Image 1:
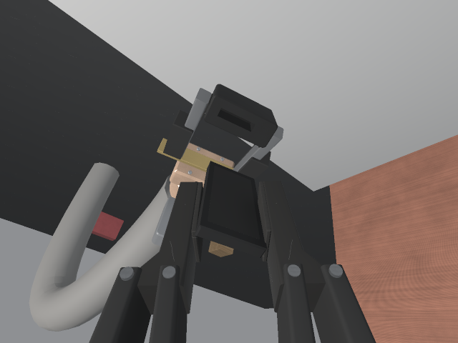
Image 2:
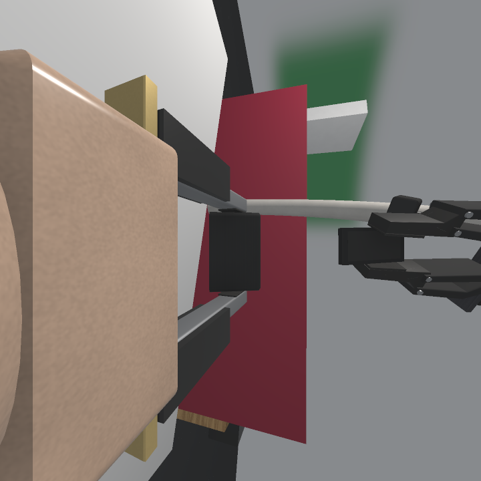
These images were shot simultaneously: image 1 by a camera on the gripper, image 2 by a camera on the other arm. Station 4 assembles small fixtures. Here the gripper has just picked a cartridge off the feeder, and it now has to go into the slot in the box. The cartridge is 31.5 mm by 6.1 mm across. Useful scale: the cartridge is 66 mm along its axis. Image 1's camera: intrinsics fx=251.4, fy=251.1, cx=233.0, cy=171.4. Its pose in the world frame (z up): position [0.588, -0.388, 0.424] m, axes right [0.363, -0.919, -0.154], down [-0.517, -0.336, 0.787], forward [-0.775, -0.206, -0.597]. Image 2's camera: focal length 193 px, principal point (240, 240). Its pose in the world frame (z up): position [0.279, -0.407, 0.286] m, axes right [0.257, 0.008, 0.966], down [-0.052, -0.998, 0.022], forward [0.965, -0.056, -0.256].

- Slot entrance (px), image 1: (236, 120)
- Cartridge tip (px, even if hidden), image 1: (230, 173)
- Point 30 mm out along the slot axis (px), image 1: (236, 134)
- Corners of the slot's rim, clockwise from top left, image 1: (221, 107), (255, 124), (251, 132), (217, 115)
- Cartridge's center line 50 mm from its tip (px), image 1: (231, 220)
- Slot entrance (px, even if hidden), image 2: (257, 245)
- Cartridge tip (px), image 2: (340, 246)
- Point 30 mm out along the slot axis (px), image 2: (290, 245)
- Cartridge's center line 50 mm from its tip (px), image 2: (387, 244)
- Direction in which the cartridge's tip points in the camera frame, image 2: [-0.98, 0.03, -0.22]
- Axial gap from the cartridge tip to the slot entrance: 70 mm
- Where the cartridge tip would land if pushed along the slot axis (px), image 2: (260, 246)
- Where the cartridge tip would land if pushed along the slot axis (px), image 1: (231, 131)
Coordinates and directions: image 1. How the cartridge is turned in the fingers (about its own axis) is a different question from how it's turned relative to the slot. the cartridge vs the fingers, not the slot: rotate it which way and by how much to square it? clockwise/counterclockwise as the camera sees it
counterclockwise, 25°
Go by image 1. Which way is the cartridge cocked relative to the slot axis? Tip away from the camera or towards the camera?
Away
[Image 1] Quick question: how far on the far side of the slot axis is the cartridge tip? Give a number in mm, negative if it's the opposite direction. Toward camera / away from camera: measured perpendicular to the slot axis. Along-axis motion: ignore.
11
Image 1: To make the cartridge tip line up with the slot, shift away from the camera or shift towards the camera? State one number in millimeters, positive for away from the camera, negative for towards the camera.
-11
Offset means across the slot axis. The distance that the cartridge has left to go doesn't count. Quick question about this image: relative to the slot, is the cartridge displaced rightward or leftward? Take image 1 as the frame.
It's displaced leftward.
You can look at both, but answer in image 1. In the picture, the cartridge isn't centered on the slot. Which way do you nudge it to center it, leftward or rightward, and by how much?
Rightward, 4 mm
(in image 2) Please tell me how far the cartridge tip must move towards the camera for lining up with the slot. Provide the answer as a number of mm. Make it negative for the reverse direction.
-11
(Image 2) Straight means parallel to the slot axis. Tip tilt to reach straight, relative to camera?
5° away from the camera.
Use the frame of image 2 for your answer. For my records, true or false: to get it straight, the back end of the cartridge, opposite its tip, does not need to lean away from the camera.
True
